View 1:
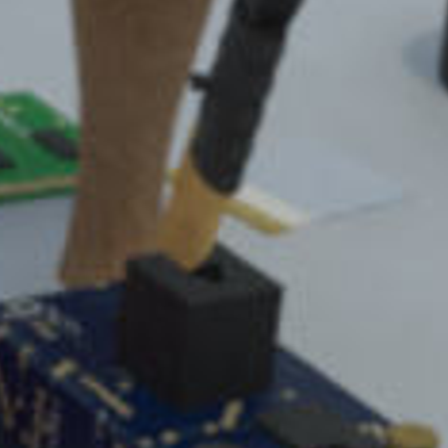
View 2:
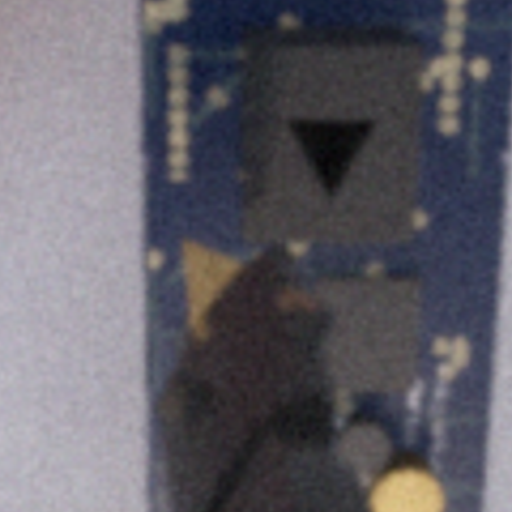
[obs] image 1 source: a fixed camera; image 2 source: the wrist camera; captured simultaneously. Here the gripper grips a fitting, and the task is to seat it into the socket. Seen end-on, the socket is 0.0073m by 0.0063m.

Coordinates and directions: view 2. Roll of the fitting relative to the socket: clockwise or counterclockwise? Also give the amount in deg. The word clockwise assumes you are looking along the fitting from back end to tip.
clockwise, 25°
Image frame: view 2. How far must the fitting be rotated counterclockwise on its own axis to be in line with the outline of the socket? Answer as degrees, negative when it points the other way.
+25
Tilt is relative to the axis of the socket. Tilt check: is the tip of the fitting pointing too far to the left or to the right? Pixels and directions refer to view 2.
left
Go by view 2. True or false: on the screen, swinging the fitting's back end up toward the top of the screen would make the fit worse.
False
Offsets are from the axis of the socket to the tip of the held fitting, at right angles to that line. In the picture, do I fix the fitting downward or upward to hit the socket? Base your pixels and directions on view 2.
Fix it upward in the picture.
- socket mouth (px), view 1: (205, 272)
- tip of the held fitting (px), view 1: (184, 256)
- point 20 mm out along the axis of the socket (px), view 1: (223, 120)
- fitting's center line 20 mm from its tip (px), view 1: (231, 109)
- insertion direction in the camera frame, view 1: [-0.15, 0.96, 0.24]
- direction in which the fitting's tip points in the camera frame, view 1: [-0.32, 0.90, 0.30]
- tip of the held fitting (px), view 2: (212, 277)
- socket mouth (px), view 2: (331, 147)
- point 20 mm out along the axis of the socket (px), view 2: (350, 202)
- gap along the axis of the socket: 7 mm
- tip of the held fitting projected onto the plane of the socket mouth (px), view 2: (212, 255)
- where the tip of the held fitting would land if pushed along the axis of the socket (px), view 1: (178, 311)
